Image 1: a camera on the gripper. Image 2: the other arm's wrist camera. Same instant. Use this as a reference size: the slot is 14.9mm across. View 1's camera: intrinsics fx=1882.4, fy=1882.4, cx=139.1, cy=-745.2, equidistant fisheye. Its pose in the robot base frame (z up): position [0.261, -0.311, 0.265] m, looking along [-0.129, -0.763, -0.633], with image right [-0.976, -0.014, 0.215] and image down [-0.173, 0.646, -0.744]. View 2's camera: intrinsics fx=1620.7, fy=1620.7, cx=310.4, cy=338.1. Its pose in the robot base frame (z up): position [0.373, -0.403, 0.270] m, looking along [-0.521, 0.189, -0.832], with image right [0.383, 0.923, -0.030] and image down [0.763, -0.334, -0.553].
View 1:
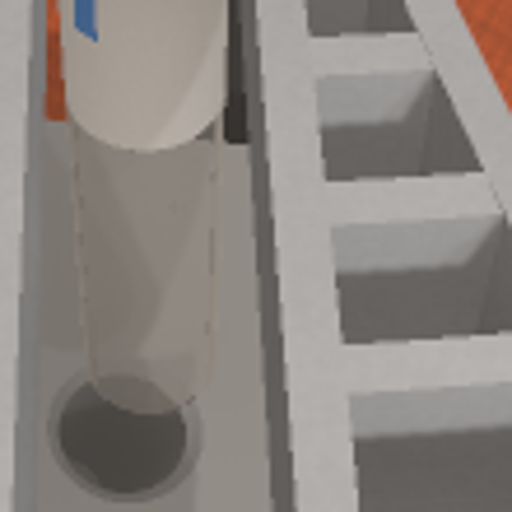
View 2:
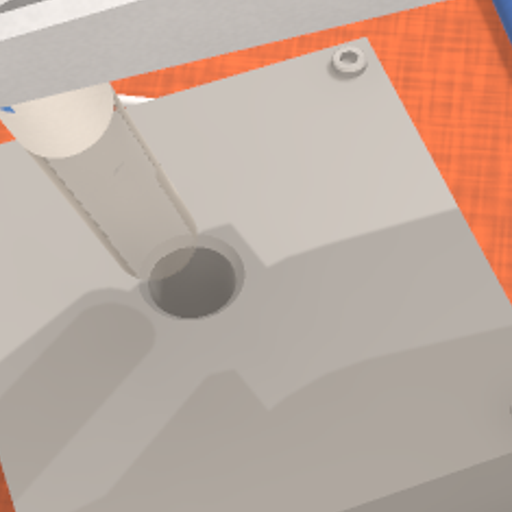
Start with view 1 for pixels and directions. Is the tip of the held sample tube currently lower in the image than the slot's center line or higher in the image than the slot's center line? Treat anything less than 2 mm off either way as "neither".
Higher

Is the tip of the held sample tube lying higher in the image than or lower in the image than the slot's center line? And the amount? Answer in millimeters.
Higher, 5 mm

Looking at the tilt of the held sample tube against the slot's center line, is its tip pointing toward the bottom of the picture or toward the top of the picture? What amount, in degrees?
Down, 13°

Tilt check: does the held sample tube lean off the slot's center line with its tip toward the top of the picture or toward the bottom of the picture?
Down

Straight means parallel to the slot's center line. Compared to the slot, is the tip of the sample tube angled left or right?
Right.

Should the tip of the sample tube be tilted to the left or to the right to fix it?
The tip should be tilted to the left.
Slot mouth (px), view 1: (125, 430)
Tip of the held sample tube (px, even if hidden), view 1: (151, 363)
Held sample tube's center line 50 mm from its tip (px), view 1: (145, 100)
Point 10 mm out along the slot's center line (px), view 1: (145, 409)
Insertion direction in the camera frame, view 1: [-0.22, 0.74, 0.63]
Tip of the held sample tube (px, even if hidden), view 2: (155, 240)
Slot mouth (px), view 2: (191, 276)
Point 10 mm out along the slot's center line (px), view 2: (185, 240)
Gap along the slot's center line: 13 mm
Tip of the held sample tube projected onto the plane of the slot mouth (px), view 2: (164, 285)
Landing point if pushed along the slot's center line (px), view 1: (126, 391)
